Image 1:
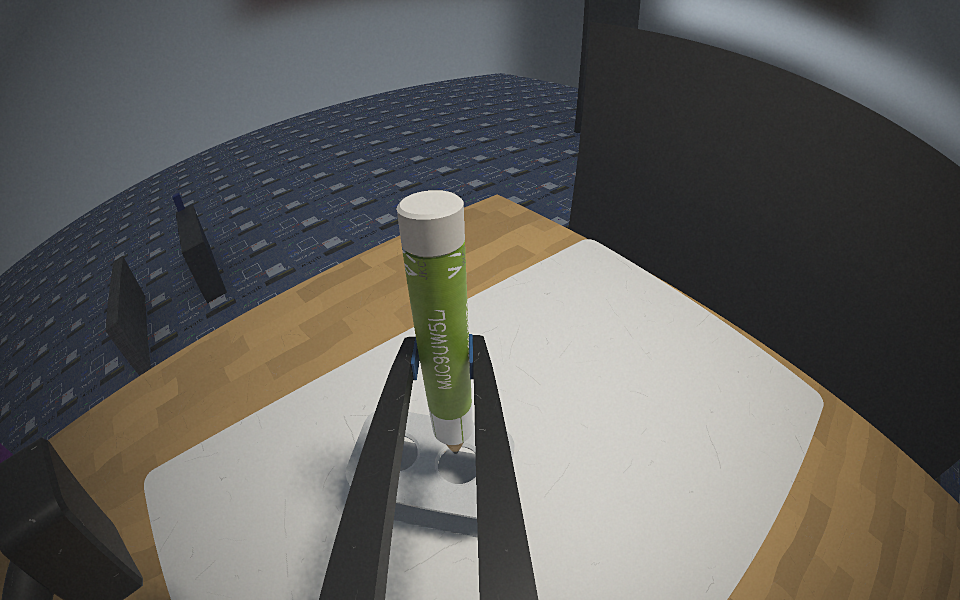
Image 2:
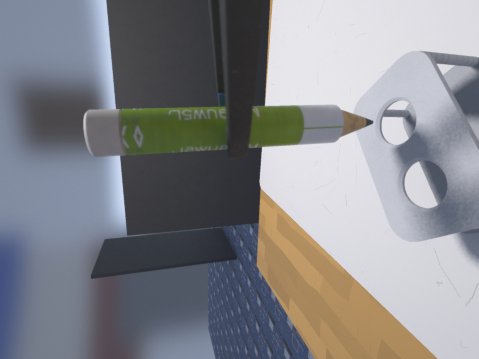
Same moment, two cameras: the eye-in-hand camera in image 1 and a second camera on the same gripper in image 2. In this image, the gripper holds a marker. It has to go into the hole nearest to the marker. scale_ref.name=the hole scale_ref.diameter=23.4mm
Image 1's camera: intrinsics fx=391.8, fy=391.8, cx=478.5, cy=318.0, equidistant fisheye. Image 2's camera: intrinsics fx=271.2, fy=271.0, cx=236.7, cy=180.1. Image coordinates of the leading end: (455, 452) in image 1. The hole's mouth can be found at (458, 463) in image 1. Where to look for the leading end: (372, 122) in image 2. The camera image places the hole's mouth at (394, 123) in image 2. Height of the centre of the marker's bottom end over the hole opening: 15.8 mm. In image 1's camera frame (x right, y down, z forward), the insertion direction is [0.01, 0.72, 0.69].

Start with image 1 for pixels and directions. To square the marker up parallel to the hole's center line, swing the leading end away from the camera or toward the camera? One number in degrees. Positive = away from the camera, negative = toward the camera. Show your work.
If it were straight, the marker would be seen about 27° from end-on
It's seen about 30° from end-on
Its rear end leans 30 - 27 = 3° away from the camera, so its leading end points toward the camera
=> 3
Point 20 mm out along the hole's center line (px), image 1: (457, 447)
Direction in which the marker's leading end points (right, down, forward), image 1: [0.01, 0.76, 0.65]
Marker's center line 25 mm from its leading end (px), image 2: (328, 124)
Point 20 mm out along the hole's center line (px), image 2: (363, 122)
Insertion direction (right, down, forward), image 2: [0.96, -0.05, 0.27]
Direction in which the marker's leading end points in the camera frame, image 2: [0.97, -0.09, 0.23]
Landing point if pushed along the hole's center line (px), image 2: (396, 122)
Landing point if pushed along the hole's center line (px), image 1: (457, 465)
